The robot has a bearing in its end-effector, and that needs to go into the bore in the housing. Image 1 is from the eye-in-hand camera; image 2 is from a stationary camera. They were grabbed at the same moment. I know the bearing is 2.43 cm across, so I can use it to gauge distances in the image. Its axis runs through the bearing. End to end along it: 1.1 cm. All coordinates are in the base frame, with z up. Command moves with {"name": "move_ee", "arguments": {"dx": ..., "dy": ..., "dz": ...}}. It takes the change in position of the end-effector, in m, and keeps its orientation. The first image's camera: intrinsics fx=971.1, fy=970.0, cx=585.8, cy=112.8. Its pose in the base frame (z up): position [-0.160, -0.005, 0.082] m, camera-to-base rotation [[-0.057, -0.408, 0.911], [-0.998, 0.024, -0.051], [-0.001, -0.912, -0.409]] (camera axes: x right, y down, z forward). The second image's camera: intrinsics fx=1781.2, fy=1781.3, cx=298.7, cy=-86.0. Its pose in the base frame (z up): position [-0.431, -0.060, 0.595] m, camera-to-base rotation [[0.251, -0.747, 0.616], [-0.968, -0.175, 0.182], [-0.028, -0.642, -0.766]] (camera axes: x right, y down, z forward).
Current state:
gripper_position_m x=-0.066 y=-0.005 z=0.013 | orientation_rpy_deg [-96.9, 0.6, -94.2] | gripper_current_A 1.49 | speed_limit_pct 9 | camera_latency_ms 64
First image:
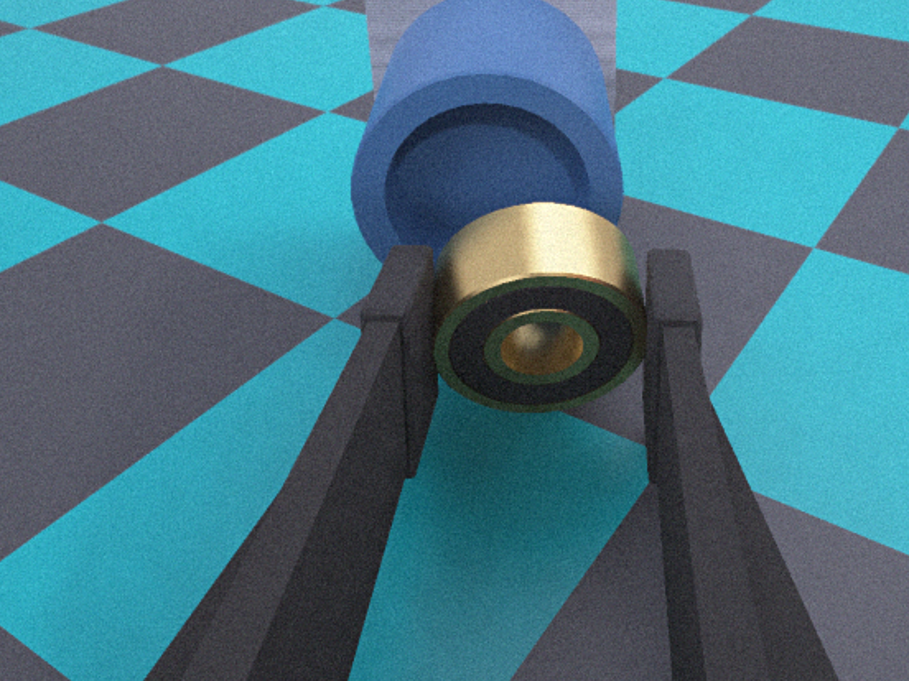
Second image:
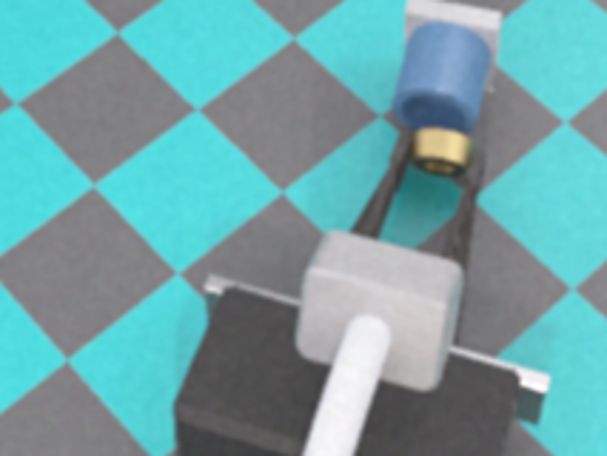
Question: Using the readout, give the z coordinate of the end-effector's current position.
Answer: 0.013

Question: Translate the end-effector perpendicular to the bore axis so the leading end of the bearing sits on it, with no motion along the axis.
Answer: {"name": "move_ee", "arguments": {"dx": 0.000, "dy": 0.006, "dz": 0.008}}
